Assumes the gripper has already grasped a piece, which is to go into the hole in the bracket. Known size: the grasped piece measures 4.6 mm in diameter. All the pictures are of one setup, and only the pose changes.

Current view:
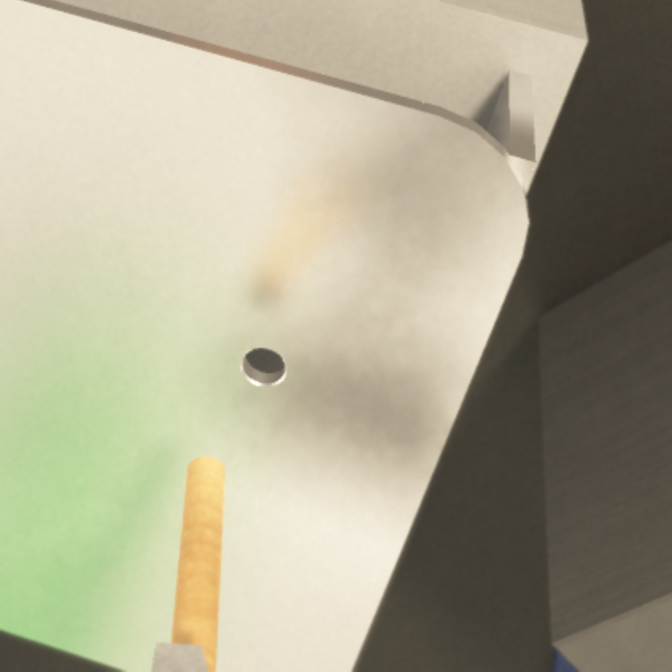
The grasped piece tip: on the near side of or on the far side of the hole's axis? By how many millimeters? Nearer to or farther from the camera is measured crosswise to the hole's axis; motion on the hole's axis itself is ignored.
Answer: far side, 2 mm

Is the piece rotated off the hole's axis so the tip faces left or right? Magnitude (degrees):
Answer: left, 9°

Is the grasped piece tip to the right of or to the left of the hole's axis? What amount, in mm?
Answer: left, 3 mm
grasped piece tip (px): (206, 471)
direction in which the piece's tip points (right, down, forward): [0.07, -0.49, 0.87]

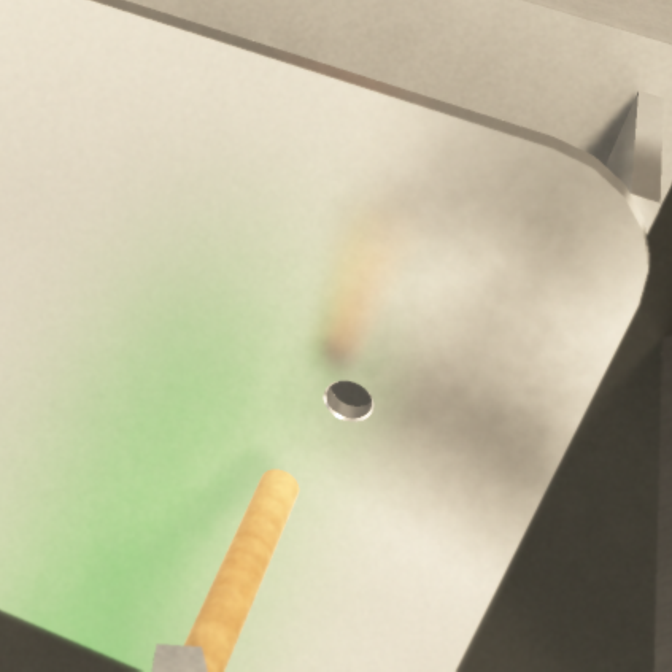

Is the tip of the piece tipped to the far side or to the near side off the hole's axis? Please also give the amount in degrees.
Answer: far side, 2°

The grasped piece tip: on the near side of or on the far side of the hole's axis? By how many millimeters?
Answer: far side, 5 mm

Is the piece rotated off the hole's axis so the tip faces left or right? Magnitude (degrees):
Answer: right, 1°

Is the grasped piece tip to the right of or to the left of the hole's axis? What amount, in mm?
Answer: left, 4 mm
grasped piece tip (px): (279, 485)
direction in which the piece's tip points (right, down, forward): [0.35, -0.45, 0.82]

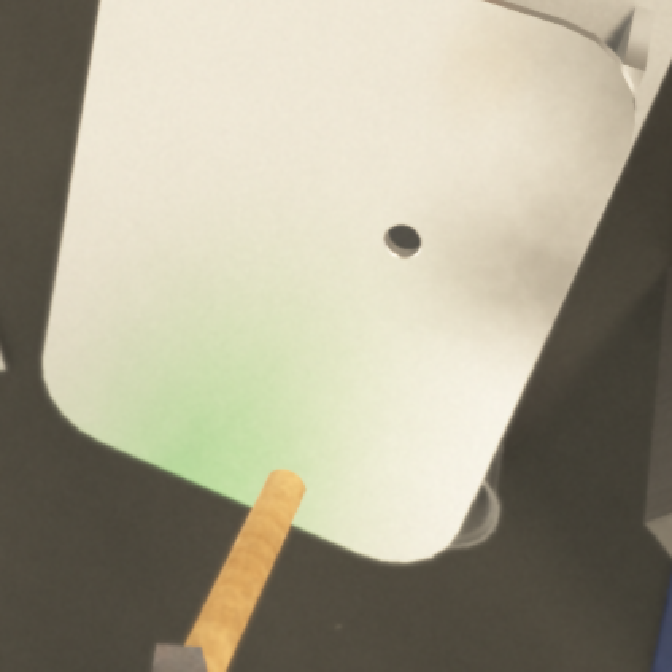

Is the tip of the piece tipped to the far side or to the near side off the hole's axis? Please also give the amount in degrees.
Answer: 0°

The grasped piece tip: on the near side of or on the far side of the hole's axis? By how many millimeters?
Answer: 0 mm

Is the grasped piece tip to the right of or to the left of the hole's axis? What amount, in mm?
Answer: 0 mm
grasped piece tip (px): (286, 485)
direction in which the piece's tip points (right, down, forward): [0.37, -0.46, 0.81]

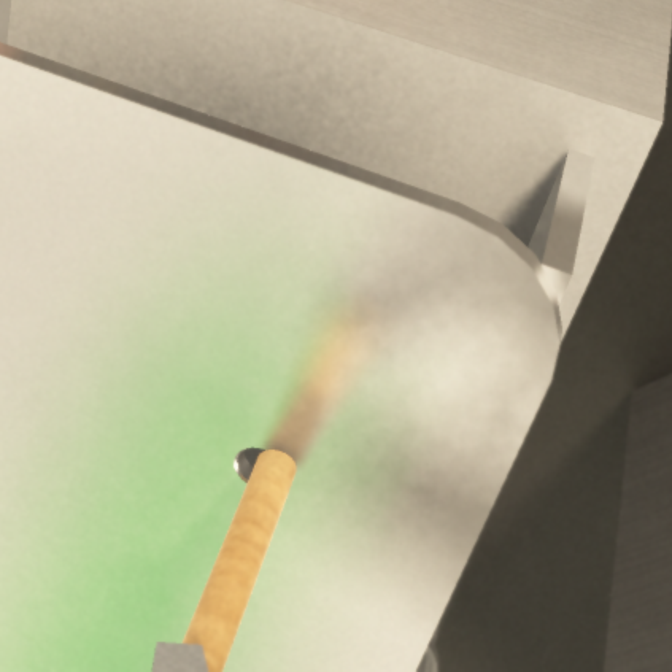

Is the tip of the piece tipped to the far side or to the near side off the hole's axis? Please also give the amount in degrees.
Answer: near side, 3°

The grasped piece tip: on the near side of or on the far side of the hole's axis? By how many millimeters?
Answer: near side, 2 mm

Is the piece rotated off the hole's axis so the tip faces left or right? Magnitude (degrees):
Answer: left, 2°

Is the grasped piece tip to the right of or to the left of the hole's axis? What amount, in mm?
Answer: right, 2 mm
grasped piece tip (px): (276, 465)
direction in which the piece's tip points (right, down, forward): [0.33, -0.53, 0.78]

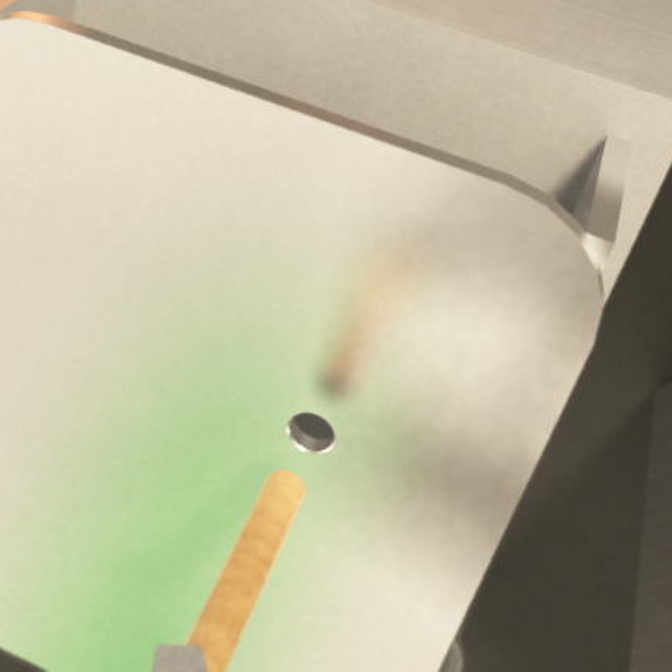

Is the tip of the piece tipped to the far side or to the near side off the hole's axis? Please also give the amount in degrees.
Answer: 0°

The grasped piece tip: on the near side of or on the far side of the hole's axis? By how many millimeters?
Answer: 0 mm

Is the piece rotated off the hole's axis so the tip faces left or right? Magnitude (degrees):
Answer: 0°

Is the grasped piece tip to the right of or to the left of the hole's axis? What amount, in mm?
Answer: 0 mm
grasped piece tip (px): (285, 486)
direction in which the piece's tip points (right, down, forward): [0.37, -0.45, 0.81]

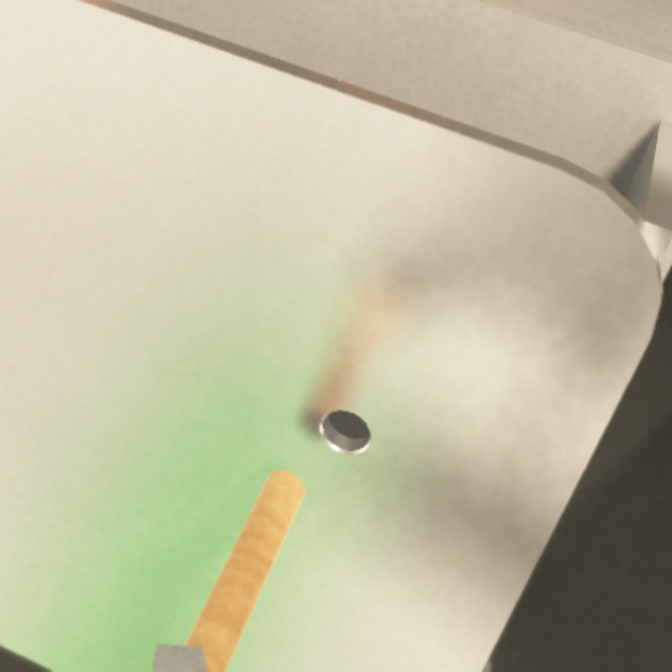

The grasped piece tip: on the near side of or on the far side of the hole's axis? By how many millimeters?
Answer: far side, 6 mm

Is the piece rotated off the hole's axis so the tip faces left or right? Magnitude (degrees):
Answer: left, 1°

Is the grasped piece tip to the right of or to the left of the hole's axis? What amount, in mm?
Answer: left, 3 mm
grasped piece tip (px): (285, 486)
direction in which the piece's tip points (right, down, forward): [0.37, -0.45, 0.81]

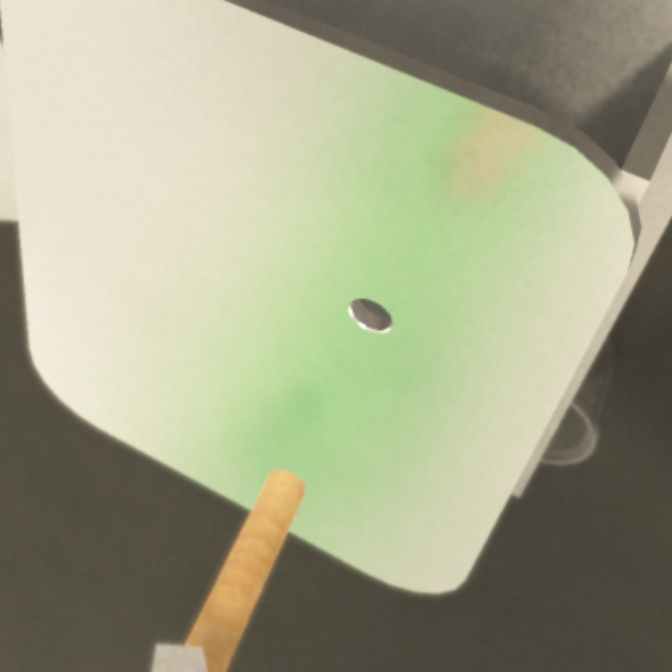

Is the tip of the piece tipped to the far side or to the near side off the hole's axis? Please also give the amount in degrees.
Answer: far side, 19°

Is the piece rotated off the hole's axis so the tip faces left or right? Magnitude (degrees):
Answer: left, 3°

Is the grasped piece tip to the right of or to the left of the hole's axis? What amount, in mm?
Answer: right, 2 mm
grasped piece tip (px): (285, 486)
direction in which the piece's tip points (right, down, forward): [0.37, -0.45, 0.81]

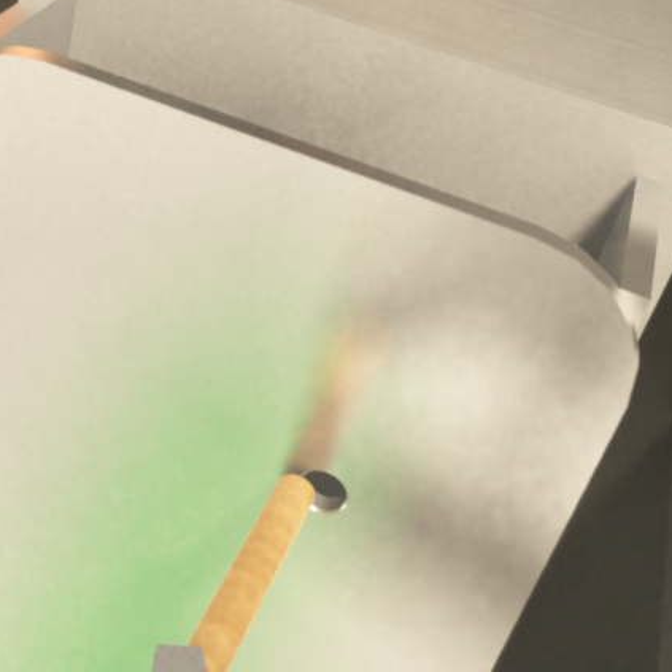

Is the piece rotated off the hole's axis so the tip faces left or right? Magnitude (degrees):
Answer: right, 2°

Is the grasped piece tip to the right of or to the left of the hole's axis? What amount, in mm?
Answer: left, 3 mm
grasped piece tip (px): (296, 490)
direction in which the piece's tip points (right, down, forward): [0.41, -0.44, 0.80]
